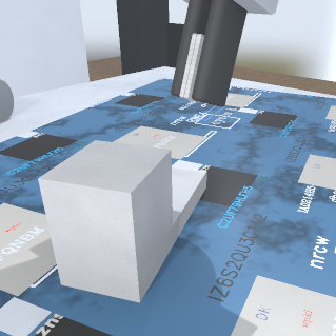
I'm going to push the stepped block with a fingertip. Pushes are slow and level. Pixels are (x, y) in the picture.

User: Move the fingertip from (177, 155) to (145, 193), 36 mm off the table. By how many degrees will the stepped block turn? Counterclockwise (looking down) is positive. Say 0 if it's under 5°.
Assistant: -25
